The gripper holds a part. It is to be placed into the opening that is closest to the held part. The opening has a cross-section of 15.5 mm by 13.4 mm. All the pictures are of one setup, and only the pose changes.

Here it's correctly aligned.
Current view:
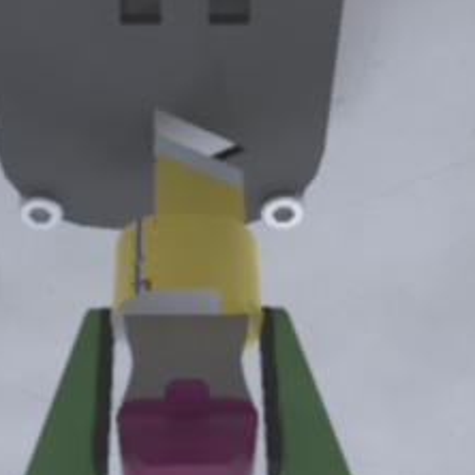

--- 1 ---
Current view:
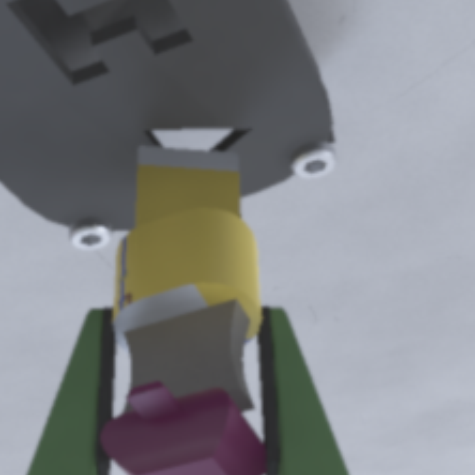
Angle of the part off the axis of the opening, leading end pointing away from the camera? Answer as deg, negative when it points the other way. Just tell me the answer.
14
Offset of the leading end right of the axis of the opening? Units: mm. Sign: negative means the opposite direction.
-2
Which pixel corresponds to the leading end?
[185, 169]
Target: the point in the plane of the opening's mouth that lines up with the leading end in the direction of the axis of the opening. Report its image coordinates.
[183, 152]

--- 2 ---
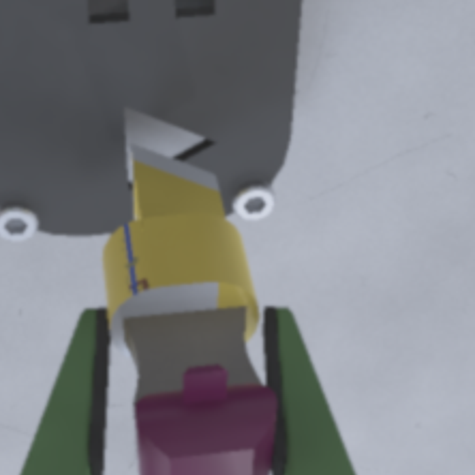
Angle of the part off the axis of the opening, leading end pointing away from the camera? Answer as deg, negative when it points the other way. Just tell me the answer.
0
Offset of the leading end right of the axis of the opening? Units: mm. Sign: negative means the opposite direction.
0
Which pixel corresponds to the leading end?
[159, 178]
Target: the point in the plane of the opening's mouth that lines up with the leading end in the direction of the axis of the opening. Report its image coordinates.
[154, 148]

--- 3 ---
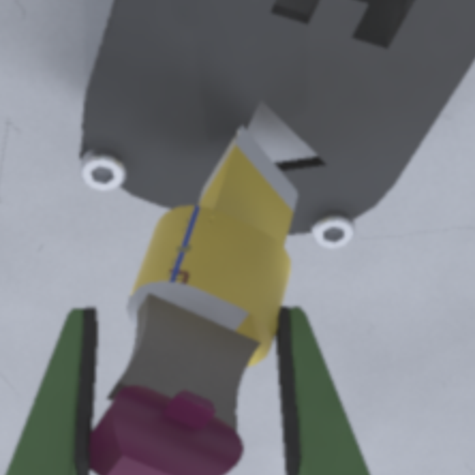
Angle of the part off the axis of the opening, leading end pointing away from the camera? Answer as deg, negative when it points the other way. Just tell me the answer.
-2
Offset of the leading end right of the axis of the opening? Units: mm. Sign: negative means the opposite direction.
-3
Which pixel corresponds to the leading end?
[248, 167]
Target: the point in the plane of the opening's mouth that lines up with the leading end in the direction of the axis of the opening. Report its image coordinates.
[247, 142]

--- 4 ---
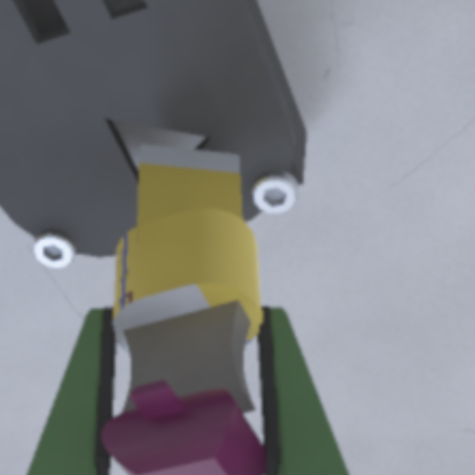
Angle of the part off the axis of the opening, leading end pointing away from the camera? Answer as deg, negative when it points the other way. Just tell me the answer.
-5
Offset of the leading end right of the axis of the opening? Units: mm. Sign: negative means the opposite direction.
5
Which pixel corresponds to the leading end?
[185, 169]
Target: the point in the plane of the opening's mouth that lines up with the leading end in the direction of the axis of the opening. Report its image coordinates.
[188, 155]

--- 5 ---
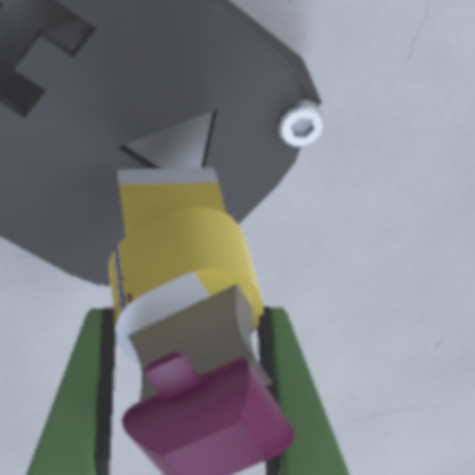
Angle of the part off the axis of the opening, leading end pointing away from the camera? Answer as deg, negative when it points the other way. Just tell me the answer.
0
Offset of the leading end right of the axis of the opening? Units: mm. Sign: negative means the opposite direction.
-3
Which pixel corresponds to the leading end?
[164, 191]
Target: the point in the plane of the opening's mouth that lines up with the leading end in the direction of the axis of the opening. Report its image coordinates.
[161, 172]

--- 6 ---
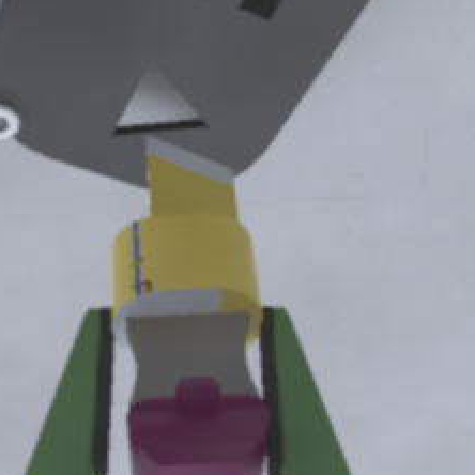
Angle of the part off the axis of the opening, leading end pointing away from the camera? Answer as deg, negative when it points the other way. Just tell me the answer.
0
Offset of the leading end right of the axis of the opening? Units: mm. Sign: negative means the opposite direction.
2
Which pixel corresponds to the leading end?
[176, 170]
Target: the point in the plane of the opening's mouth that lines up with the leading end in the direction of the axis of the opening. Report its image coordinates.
[169, 86]

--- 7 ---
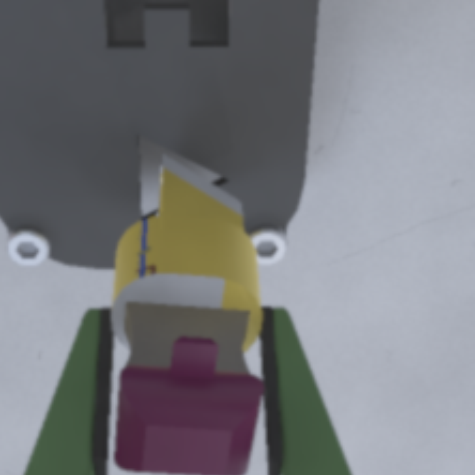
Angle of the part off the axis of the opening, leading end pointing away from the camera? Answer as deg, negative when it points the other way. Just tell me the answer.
0
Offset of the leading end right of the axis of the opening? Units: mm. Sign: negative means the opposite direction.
3
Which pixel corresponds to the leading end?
[186, 196]
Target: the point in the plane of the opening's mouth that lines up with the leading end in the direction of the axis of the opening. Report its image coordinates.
[186, 180]
